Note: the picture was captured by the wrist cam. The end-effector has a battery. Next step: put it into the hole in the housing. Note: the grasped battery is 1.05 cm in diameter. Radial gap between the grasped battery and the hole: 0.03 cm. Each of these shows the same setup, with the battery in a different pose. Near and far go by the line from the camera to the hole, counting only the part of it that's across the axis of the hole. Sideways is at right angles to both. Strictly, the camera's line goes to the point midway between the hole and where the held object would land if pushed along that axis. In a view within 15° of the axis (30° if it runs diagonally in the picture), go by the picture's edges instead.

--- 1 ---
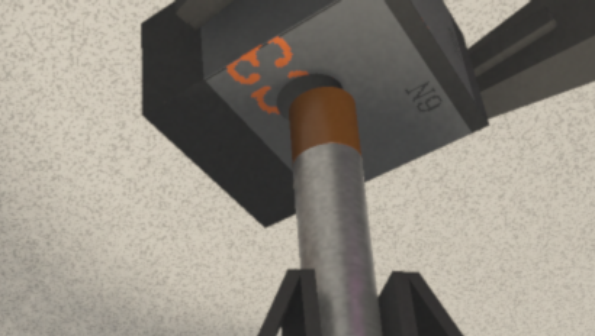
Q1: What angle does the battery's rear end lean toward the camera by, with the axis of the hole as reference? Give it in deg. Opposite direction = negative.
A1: -5
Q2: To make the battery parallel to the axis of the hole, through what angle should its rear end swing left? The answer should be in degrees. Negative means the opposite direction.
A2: -3
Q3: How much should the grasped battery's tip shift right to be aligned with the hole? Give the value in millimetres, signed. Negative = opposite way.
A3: -1.6
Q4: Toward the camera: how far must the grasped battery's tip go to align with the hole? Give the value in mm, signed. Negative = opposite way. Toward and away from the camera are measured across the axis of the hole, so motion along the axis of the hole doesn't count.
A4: -1.4
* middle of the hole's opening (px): [310, 99]

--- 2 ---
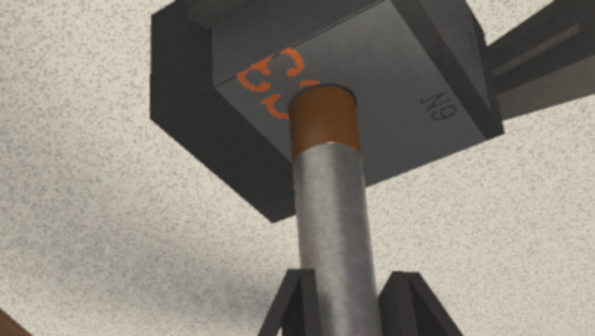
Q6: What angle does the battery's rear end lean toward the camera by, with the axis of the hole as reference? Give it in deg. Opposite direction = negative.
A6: 0
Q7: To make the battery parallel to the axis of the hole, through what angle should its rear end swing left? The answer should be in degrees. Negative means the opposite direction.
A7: 0
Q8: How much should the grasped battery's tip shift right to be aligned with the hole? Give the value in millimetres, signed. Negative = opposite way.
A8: 0.0
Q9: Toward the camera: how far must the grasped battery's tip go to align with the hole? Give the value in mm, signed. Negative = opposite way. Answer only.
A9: 0.0
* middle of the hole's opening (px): [321, 106]

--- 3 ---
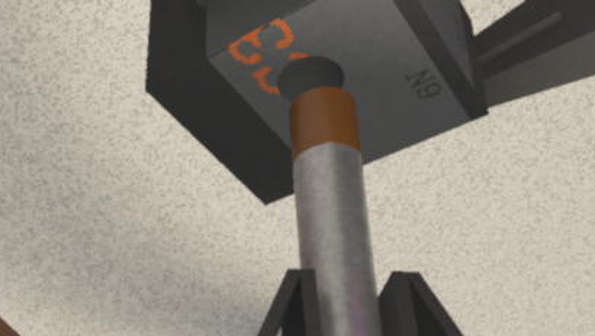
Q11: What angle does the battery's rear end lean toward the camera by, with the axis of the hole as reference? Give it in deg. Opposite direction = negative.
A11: -3
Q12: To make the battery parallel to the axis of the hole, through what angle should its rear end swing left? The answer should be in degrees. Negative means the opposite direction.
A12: 1
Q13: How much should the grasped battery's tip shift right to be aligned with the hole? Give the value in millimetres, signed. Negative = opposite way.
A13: -1.5
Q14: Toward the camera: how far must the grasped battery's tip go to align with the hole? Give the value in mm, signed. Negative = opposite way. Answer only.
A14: -1.7
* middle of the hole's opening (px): [310, 81]

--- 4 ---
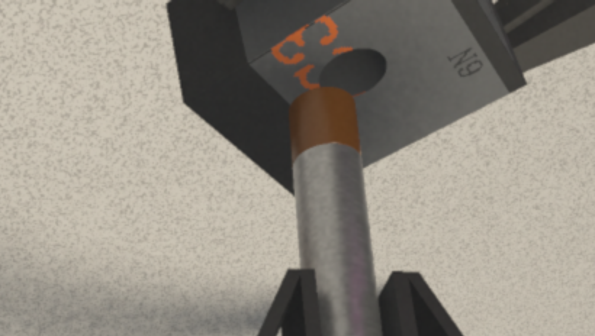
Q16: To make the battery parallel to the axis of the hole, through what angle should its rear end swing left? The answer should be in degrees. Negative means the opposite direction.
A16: -7
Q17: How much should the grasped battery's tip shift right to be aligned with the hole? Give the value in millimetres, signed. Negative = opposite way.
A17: 6.0
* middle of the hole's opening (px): [352, 74]

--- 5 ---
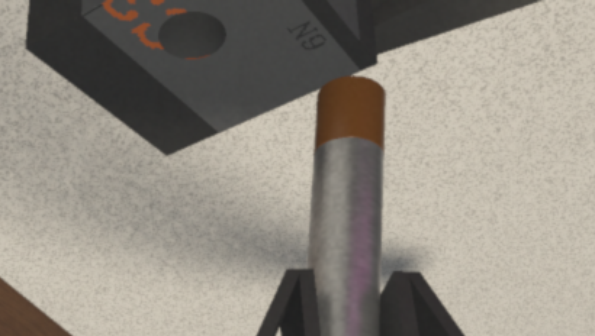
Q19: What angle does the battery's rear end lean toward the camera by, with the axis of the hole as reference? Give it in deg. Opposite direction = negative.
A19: -1
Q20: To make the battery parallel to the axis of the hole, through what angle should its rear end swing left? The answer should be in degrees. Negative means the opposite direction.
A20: -6
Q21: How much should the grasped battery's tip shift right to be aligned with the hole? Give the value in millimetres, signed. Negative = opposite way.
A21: -24.6
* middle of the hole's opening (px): [192, 36]

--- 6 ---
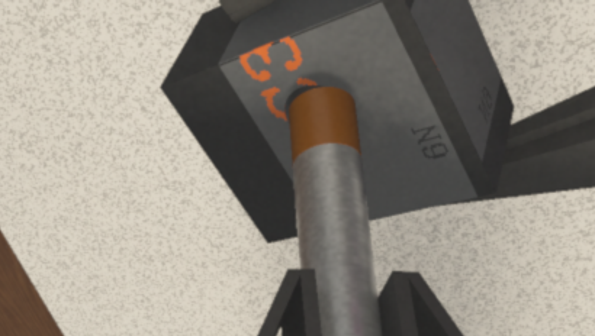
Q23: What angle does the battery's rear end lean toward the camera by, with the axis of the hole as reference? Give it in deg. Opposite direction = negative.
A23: -7
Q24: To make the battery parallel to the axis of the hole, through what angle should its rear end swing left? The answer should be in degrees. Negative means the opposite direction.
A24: 21
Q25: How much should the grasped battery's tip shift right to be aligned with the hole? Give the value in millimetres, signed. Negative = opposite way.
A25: -0.4
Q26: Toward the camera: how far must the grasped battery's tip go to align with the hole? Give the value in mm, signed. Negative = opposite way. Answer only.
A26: -3.5
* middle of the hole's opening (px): [317, 113]

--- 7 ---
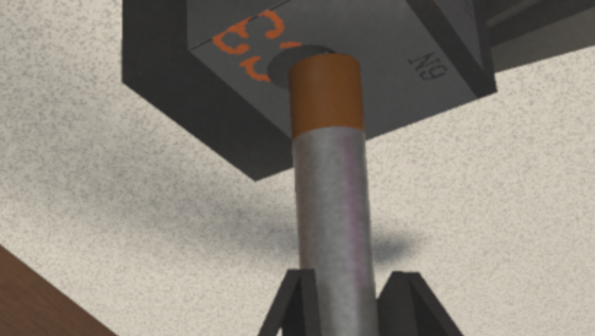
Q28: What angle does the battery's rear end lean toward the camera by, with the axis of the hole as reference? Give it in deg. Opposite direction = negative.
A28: -11
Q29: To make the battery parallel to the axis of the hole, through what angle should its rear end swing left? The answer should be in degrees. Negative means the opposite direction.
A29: -1
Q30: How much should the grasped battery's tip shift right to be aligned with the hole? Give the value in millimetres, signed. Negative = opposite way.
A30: -2.9
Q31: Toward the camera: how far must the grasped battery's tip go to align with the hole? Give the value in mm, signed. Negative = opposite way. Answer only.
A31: -0.9
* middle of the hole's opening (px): [303, 68]

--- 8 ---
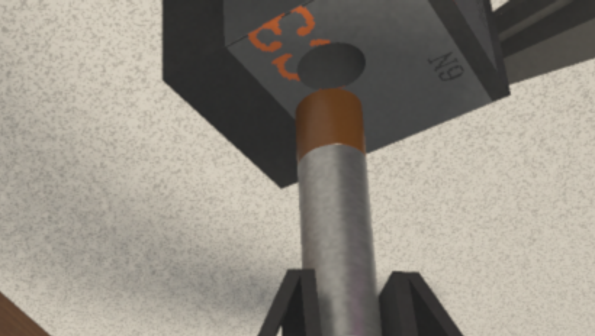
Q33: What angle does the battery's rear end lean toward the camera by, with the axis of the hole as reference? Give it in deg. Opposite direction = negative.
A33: 1
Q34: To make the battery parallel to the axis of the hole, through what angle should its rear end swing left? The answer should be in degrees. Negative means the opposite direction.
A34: -1
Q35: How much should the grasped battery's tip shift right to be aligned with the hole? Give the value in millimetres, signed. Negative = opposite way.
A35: 1.1
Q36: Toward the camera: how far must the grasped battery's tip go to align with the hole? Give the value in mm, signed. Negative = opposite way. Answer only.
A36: 1.0
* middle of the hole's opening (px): [331, 67]
